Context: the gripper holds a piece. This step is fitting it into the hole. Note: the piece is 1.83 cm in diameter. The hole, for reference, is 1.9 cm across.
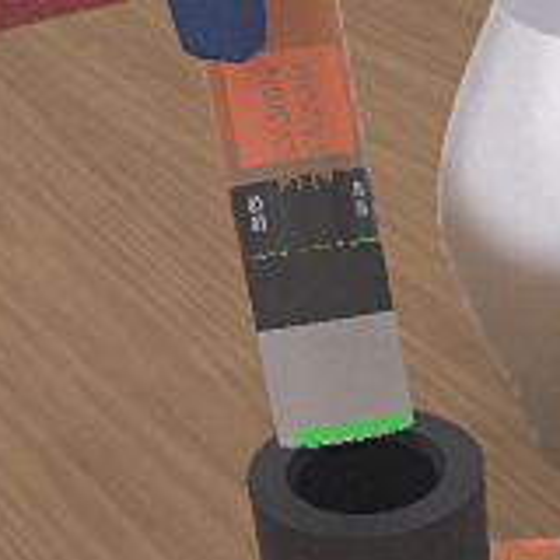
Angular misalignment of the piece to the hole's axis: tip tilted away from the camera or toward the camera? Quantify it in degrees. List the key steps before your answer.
If it were straight, the piece would be seen about 58° from end-on
It's seen about 86° from end-on
Its top leans 86 - 58 = 28° away from the camera, so its tip points toward the camera
Final answer: toward, 28 degrees

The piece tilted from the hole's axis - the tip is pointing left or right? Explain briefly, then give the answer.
Tip at (347, 436)
50 mm back along its center line: (270, 33)
If it were straight, that would be at (300, 53)
The difference has a component of 30.5 px left
At about 8.43 px/mm, that's 30.5 / 8.43 = 3.6 mm
Its top leans asin(3.6 / 50) = 4° that way, so its tip points right
Final answer: right
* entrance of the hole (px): (366, 468)
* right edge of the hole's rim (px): (435, 462)
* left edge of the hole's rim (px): (296, 475)
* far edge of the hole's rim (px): (361, 431)
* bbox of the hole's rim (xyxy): [296, 431, 435, 508]
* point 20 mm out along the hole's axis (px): (350, 334)
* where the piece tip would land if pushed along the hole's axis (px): (350, 462)
